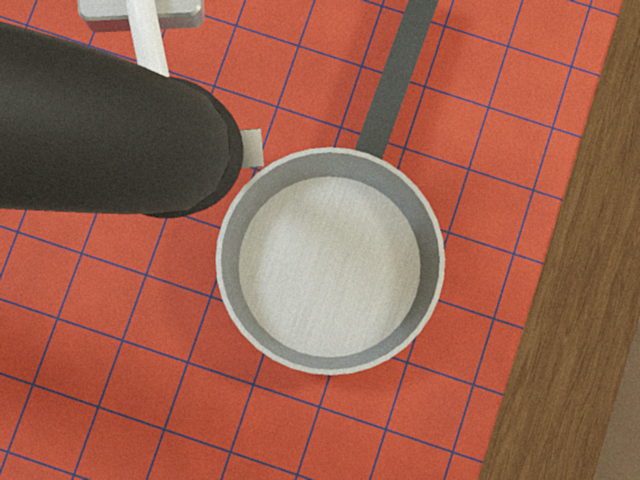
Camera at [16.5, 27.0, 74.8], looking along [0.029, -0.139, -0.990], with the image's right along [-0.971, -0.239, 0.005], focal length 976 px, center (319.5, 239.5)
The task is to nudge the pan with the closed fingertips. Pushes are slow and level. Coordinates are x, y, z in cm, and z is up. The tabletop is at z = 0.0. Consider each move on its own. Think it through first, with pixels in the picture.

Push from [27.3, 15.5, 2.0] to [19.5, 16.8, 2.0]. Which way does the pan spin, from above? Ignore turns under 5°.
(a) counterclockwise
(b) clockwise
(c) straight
Center of mass: [334, 251]
Path: [211, 196] to [308, 237]
Looking along the push, its line passes 0.2 cm left of the center of mass.
That leaves almost no lever to turn it.
Answer: c

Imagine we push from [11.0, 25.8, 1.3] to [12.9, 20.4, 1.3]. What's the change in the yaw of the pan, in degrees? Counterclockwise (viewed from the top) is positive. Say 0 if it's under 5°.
Center of mass: [334, 251]
Path: [389, 381] to [381, 306]
Looking along the push, its line passes 3.2 cm right of the center of mass.
Pushing on the right turns it counterclockwise.
Answer: 7
